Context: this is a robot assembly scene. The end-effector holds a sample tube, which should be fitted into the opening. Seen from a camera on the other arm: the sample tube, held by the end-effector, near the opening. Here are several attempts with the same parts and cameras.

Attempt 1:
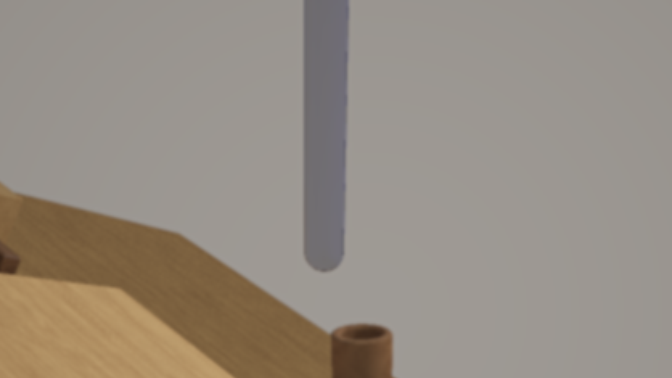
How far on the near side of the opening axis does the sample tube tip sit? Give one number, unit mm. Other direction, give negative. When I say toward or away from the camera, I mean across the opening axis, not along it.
-0.6
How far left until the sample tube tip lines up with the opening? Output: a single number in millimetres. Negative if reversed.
-7.9

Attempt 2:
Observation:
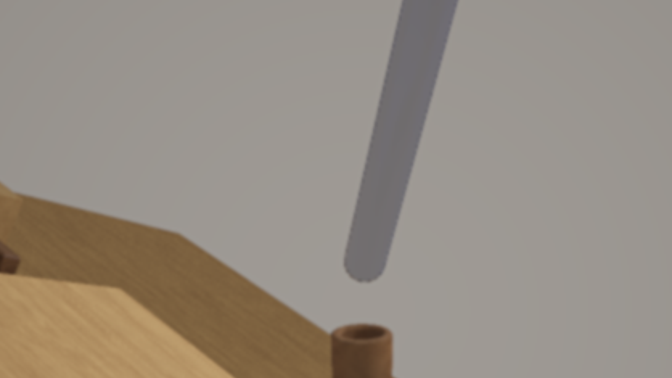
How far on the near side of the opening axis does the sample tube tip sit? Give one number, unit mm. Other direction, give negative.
+5.3
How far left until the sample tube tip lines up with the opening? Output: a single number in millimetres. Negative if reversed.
-0.1

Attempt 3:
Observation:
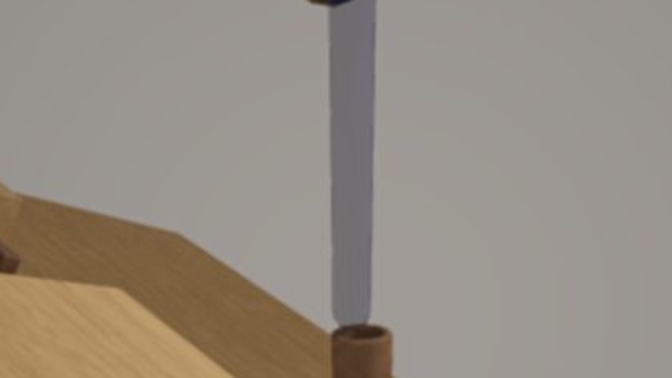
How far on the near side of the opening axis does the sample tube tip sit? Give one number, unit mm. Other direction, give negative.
-2.5
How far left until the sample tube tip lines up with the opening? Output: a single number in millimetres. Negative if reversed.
-2.2

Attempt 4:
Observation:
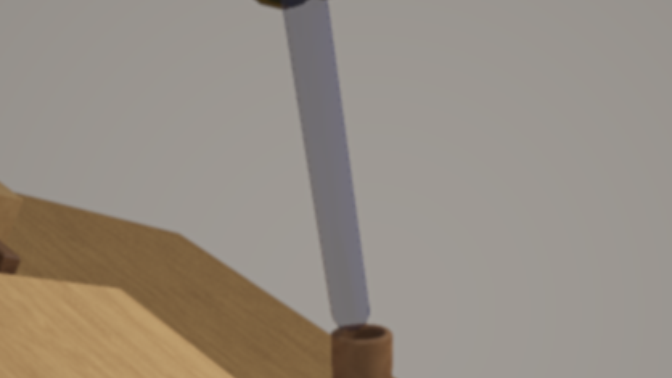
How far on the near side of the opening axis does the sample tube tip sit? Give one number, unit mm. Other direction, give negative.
-1.2
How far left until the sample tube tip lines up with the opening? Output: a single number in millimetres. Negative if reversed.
-1.9

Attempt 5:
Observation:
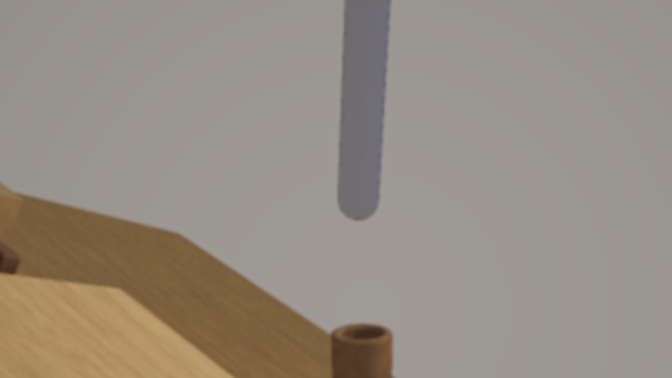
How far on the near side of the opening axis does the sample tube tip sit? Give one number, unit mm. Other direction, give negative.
+1.3
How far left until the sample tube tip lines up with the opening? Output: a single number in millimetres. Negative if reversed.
-0.6

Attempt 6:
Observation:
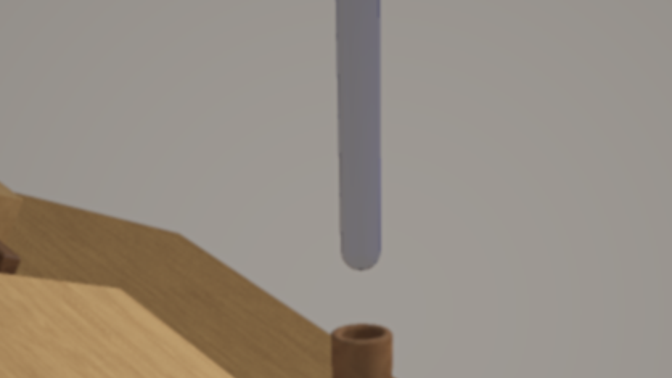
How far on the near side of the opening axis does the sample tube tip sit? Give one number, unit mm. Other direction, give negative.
0.0
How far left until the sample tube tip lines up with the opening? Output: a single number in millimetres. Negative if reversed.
0.0

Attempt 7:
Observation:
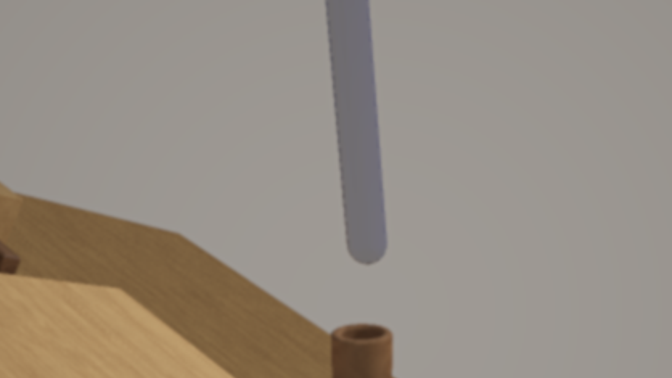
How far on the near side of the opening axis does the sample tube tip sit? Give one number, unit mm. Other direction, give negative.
+0.2
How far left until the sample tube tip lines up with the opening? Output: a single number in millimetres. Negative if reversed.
+1.6

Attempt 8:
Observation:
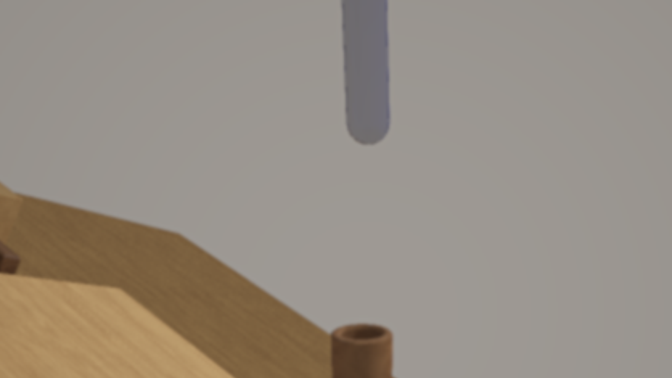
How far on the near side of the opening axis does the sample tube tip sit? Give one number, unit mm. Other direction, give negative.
+3.2
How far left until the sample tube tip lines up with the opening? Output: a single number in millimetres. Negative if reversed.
+1.8
